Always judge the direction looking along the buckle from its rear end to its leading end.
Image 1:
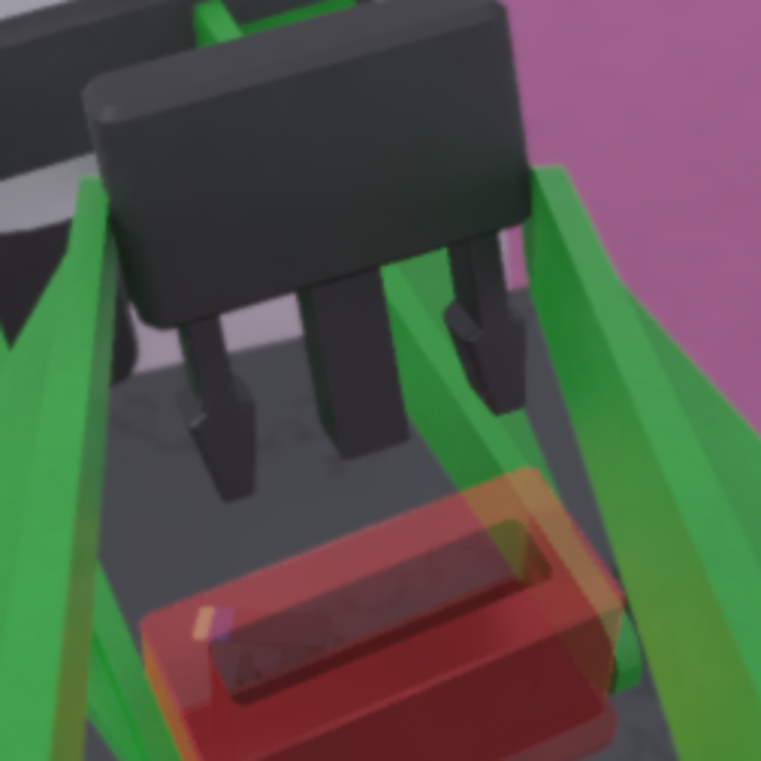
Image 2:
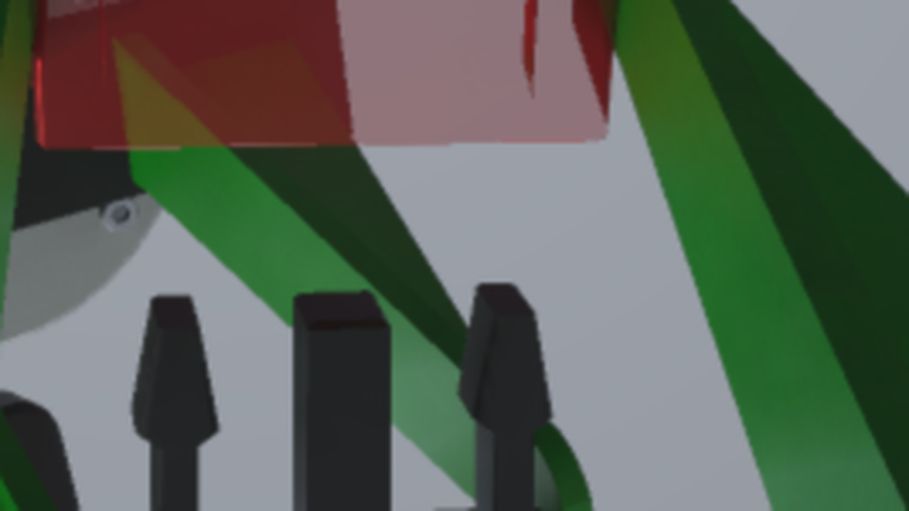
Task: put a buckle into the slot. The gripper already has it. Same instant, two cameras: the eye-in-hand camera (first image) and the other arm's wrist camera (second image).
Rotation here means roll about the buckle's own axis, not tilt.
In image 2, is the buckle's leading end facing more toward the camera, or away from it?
Toward

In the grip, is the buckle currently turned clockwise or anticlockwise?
Anticlockwise

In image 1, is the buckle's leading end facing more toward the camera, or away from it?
Away
